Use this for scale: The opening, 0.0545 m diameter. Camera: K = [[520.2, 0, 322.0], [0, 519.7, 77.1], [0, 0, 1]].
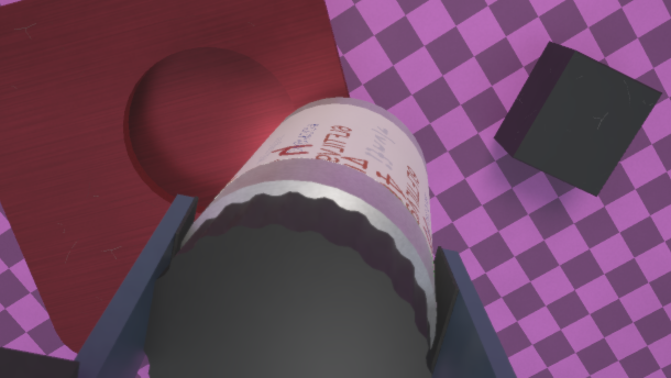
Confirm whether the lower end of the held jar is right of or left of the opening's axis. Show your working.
Leading end at [344, 175], opening at [211, 133]
Gap along the axis ≈ 5.1 mm
Pushed straight in, it lands at [343, 168]
Its miss has a component of 136.9 px right
Scale that way ≈ 3.21 px/mm
Offset = 136.9 / 3.21 = 42.6 mm
Answer: right
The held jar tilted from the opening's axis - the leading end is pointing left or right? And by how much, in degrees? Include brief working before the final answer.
Leading end at [344, 175]
50 mm back along its center line: [313, 264]
If it were straight, that would be at [353, 269]
The difference has a component of 39.8 px left
At about 4.7 px/mm, that's 39.8 / 4.7 = 8.5 mm
Its tail end leans asin(8.5 / 50) = 10° that way, so its leading end points right
Answer: right, 10°
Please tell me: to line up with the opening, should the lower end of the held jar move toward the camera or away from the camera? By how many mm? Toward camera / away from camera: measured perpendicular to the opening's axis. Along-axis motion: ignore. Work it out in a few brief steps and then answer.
Leading end at [344, 175], opening at [211, 133]
Gap along the axis ≈ 5.1 mm
Pushed straight in, it lands at [343, 168]
Its miss has a component of 4.6 px away from the camera
Scale that way ≈ 3.03 px/mm
Offset = 4.6 / 3.03 = 1.5 mm
Answer: toward, 1.5 mm
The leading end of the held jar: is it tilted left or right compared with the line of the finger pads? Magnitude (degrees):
right, 10°
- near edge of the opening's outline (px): [228, 49]
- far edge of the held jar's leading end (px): [326, 240]
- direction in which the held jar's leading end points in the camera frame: [0.17, -0.20, 0.97]
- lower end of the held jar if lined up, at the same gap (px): [207, 139]
